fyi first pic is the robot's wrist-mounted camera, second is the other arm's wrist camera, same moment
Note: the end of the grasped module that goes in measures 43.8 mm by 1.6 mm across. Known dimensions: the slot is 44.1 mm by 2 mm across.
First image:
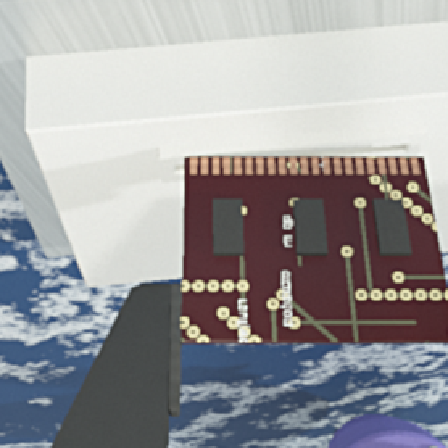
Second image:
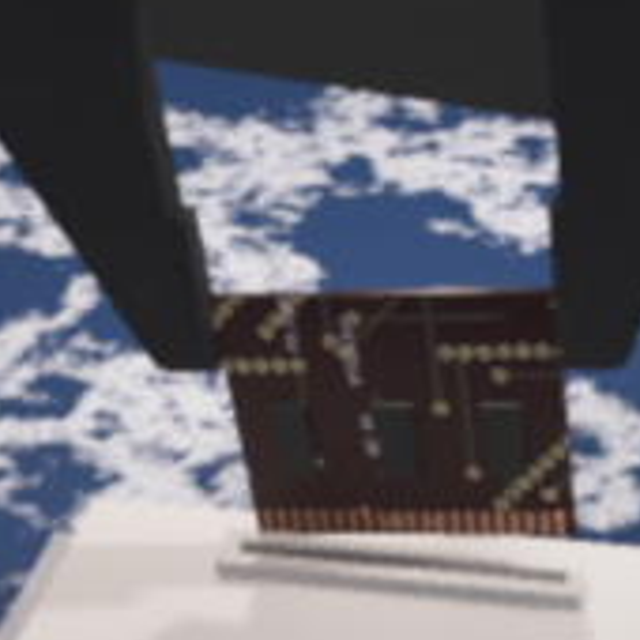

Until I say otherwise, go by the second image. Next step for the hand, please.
Swing the grasped module's tail end 6 degrees right, pivoting on its leading end. Move the grasped module 2.0 mm left and 3.0 mm closer to the camera. Then push it straight in.

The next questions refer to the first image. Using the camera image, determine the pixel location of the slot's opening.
(292, 159)

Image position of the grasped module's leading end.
(303, 158)

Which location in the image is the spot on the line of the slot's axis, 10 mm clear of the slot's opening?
(300, 203)

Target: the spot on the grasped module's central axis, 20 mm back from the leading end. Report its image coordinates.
(311, 254)

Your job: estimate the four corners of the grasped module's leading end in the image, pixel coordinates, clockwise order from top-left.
(185, 155), (422, 155), (420, 160), (185, 160)

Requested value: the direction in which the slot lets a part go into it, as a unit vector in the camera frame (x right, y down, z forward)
[-0.10, -0.89, 0.44]

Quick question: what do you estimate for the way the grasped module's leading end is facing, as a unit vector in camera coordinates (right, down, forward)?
[0.00, -0.89, 0.45]

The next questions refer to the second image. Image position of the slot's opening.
(401, 560)

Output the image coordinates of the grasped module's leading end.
(415, 532)

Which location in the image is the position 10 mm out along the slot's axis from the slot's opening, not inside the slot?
(399, 499)

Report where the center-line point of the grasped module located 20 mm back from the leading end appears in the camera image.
(396, 404)

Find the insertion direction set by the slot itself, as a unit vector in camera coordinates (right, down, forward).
[0.02, 0.75, 0.67]

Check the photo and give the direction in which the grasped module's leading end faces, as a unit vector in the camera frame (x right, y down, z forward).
[0.12, 0.75, 0.65]

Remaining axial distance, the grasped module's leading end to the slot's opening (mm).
2.4 mm

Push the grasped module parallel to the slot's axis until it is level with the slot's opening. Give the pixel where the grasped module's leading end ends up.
(416, 546)

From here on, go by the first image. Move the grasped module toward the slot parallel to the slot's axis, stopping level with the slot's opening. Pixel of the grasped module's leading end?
(301, 147)

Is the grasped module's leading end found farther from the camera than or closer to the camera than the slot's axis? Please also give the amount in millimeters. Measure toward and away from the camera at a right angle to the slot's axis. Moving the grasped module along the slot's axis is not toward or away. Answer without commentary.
2.9 mm closer

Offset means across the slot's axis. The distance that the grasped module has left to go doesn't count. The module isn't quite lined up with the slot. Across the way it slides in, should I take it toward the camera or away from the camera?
away
